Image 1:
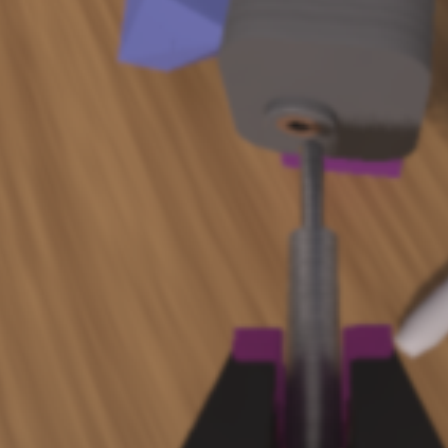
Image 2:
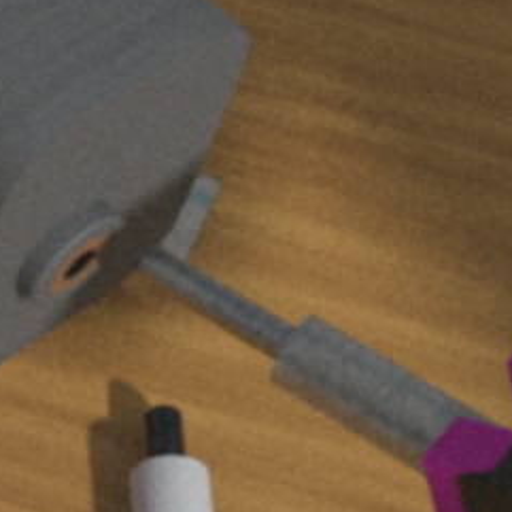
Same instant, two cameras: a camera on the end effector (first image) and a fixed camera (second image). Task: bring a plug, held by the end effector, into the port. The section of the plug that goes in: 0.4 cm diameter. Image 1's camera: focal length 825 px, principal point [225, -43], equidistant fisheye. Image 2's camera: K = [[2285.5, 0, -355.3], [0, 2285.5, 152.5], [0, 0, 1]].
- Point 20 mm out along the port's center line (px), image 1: [282, 232]
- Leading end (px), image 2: [144, 259]
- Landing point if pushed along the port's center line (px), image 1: [314, 116]
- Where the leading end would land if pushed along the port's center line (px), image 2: [109, 225]
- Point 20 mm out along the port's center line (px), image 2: [213, 398]
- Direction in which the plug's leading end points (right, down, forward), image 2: [-0.71, -0.47, 0.52]
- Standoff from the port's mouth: 5 mm
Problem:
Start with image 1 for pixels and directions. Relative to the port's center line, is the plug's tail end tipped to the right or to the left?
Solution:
Right
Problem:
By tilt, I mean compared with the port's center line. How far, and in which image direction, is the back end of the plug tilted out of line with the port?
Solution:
7.6° to the right
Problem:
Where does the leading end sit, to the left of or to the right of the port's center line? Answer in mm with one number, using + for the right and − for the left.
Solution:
+3
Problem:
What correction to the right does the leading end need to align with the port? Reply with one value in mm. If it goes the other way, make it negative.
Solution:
-3
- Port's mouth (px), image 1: [298, 126]
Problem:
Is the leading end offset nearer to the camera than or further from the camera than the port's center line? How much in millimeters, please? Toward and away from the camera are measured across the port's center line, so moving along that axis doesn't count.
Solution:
Nearer, 5 mm
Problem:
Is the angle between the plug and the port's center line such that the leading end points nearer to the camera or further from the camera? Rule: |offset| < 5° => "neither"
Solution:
Further
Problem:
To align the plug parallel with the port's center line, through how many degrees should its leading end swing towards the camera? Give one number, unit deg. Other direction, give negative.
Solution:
+10.8
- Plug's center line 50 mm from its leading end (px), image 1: [313, 433]
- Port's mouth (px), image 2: [79, 263]
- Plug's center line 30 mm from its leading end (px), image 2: [400, 413]
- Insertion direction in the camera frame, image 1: [0.18, -0.80, 0.57]
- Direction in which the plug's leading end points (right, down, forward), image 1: [0.05, -0.69, 0.72]
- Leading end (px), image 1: [311, 144]
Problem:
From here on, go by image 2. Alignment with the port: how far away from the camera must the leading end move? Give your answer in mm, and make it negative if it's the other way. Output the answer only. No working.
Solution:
+2
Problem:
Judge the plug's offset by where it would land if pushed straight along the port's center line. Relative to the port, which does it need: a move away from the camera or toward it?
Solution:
away
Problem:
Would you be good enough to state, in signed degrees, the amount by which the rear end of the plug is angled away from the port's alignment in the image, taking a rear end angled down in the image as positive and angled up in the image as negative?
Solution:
-12.7°
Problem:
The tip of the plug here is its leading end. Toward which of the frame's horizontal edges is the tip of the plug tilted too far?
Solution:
Toward the bottom edge
